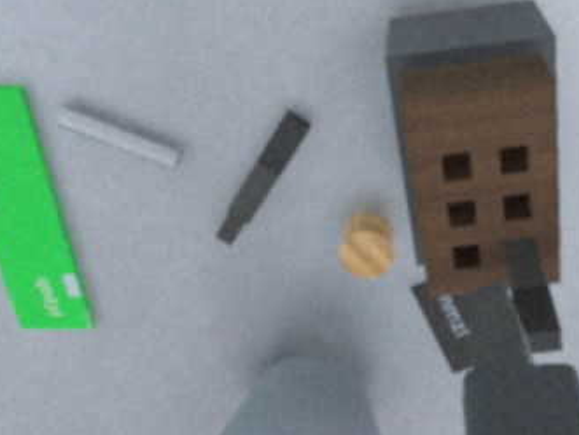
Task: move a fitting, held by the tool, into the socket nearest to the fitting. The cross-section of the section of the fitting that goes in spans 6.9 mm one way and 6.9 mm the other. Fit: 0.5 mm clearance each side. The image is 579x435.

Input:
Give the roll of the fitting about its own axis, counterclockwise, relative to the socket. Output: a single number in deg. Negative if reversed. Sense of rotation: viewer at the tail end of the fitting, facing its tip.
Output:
15.8
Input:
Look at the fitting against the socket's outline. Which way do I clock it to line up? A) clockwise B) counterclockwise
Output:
A
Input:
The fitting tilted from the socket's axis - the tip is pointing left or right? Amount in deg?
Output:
0.3° left
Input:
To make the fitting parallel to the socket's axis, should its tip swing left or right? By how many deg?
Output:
0.3° right
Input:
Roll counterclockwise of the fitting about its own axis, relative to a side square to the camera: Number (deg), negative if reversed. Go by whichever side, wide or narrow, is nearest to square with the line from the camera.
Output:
11.7
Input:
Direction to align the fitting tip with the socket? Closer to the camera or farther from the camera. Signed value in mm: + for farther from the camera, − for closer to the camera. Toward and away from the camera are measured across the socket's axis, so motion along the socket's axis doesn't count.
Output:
-1.4
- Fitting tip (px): [492, 297]
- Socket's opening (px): [456, 167]
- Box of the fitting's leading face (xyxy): [470, 278, 514, 316]
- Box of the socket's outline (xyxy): [441, 151, 472, 182]
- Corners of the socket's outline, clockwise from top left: [441, 155], [470, 151], [472, 178], [444, 182]
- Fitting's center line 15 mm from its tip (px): [499, 340]
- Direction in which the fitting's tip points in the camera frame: [-0.03, -0.58, 0.82]
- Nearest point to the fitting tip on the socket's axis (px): [472, 294]
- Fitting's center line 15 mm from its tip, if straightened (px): [499, 340]
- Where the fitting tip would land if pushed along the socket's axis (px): [471, 169]
